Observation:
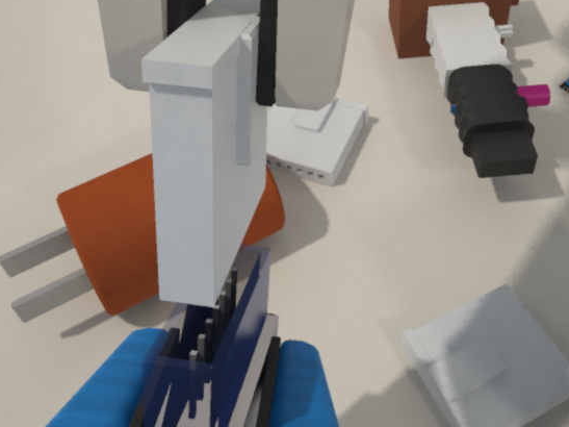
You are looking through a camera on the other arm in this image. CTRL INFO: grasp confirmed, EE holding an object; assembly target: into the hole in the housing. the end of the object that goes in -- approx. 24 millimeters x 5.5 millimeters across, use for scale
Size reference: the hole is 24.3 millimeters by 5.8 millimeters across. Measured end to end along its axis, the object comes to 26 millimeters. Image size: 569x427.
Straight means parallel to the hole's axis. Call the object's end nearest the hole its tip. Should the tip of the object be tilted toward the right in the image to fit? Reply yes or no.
no
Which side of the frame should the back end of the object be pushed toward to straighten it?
Right
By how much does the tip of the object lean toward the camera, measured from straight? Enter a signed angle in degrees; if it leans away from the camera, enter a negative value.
-6°
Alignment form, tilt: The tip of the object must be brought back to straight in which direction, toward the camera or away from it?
The tip must be brought back 6° toward the camera.
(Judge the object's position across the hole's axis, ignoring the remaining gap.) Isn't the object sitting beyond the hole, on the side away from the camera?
No
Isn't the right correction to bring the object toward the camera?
No
